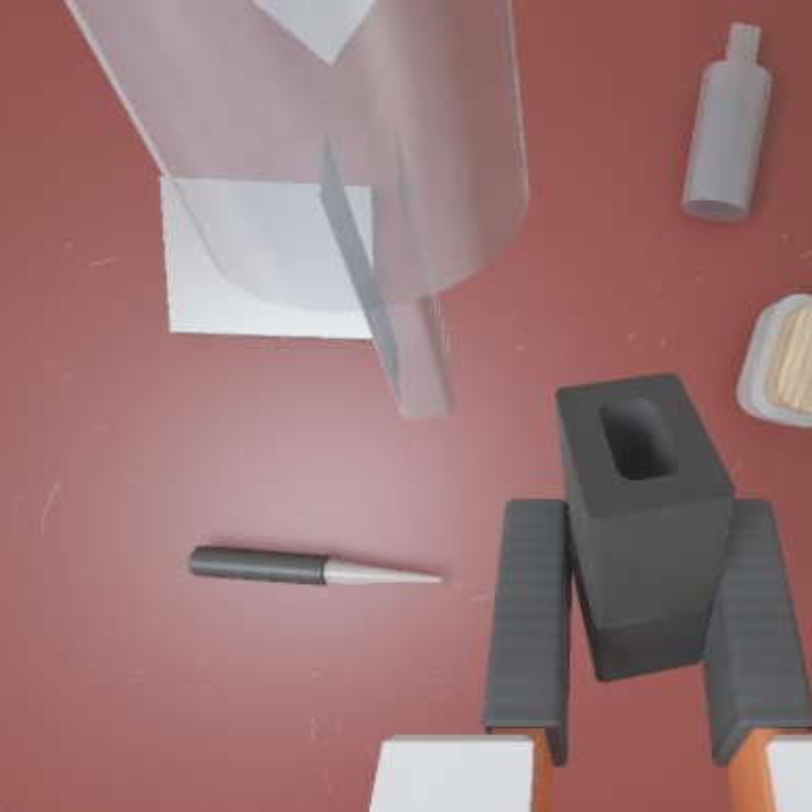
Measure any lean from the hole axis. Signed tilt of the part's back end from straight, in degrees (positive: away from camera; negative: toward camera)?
-8°

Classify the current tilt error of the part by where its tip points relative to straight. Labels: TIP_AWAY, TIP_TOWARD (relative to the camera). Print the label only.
TIP_AWAY

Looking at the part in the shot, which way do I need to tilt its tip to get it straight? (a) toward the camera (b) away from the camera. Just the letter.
a

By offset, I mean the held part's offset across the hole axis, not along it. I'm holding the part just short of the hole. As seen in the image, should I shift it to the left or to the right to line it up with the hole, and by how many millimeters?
To the right, 22.4 mm

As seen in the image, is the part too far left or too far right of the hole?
Too far left
